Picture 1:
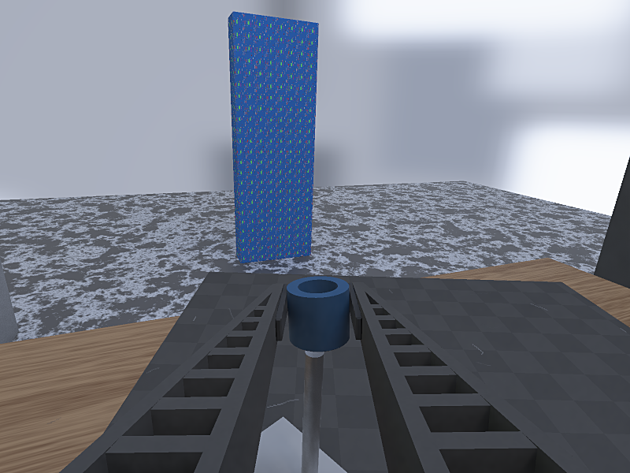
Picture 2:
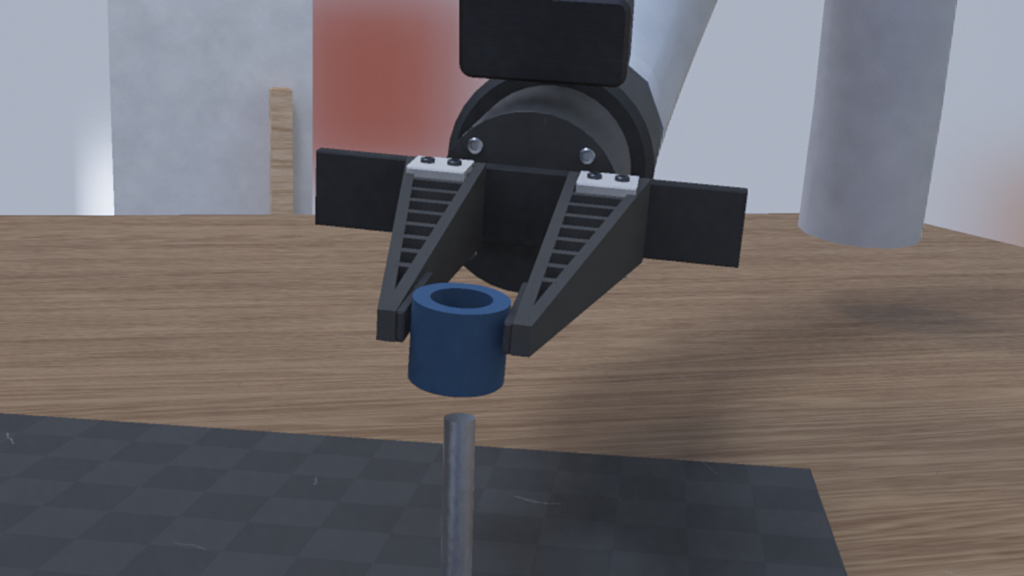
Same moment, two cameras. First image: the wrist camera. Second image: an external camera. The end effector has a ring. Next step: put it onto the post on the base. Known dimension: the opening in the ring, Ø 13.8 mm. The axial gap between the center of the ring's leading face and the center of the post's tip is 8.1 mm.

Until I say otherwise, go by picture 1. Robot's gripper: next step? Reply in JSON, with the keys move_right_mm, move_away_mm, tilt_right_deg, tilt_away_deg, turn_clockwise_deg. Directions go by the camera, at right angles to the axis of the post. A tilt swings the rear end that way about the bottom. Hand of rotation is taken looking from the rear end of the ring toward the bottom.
{"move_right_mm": -1.5, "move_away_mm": 2.4, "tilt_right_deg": 4, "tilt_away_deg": -6, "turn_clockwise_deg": 0}
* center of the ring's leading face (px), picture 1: (319, 336)
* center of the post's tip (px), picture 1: (314, 351)
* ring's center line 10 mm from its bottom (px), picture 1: (318, 310)
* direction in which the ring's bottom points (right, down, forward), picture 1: [0.03, 0.98, 0.21]
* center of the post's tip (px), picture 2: (459, 417)
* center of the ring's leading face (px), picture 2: (455, 378)
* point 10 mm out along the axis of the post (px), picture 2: (460, 373)
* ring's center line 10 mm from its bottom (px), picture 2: (459, 336)
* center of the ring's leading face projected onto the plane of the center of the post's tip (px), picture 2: (455, 413)
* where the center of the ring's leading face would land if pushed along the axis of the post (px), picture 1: (318, 355)
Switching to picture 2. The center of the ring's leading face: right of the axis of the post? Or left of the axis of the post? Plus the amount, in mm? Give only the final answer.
1.0 mm left
